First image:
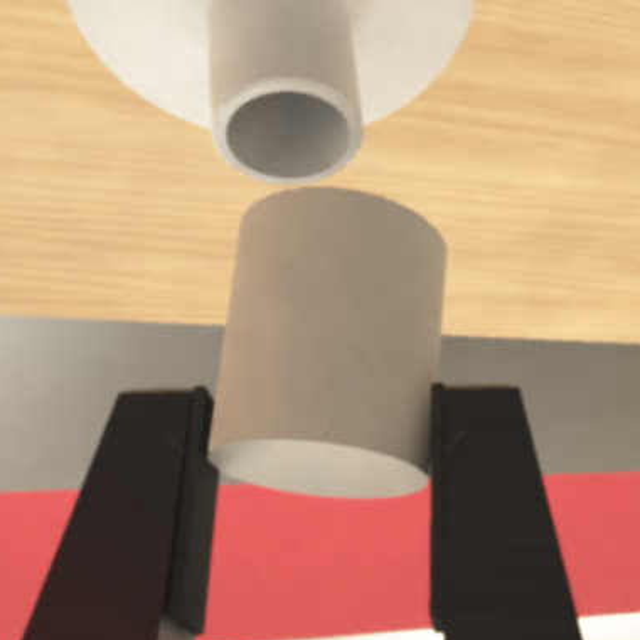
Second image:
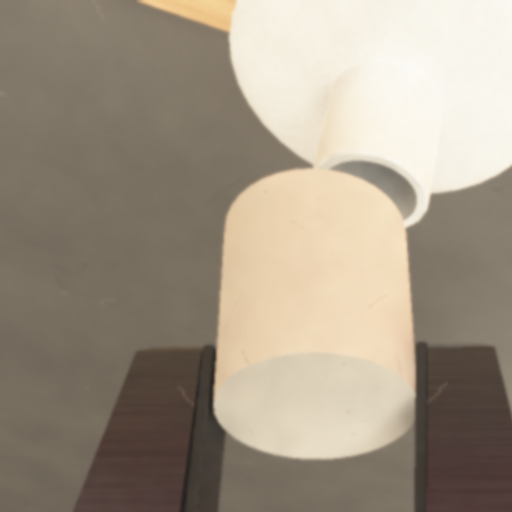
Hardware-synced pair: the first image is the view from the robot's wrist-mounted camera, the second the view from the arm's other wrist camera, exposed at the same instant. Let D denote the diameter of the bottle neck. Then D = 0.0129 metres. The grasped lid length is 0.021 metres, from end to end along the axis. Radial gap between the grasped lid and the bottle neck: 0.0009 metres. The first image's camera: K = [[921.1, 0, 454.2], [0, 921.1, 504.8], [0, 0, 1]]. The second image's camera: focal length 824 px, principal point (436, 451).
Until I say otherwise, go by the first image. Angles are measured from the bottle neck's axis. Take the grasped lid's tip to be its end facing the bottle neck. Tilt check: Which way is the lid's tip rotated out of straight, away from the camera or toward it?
The tip is rotated 7° toward the camera.
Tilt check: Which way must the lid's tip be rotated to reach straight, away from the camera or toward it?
The tip must be rotated 7° away from the camera.
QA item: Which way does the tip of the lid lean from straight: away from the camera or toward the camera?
The tip leans 7° toward the camera.
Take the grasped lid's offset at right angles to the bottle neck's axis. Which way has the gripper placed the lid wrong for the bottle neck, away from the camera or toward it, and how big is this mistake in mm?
Away from the camera, 3.3 mm.
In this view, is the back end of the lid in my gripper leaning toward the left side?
Yes
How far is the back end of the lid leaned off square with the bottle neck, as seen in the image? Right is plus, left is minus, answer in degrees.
-11°
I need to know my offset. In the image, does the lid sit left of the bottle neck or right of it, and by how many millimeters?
Right of it, 3.9 mm
